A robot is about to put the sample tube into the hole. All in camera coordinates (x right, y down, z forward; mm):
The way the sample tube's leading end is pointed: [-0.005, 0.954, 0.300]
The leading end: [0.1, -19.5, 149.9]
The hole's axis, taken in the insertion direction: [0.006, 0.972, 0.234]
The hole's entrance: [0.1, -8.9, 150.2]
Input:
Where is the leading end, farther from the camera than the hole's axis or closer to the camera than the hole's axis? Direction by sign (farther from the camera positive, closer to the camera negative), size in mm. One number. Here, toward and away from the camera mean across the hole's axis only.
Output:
2.2
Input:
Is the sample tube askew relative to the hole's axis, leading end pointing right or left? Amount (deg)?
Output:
1° left
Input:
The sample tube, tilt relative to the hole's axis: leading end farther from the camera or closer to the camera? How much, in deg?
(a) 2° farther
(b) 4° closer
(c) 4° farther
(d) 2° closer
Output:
c
